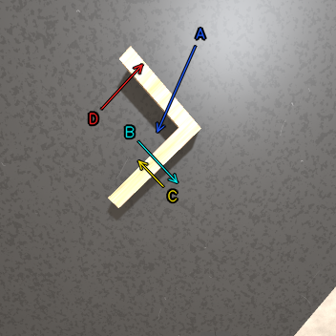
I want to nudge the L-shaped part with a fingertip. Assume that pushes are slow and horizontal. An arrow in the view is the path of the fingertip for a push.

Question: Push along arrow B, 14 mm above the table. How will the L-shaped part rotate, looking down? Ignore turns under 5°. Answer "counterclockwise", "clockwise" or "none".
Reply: counterclockwise
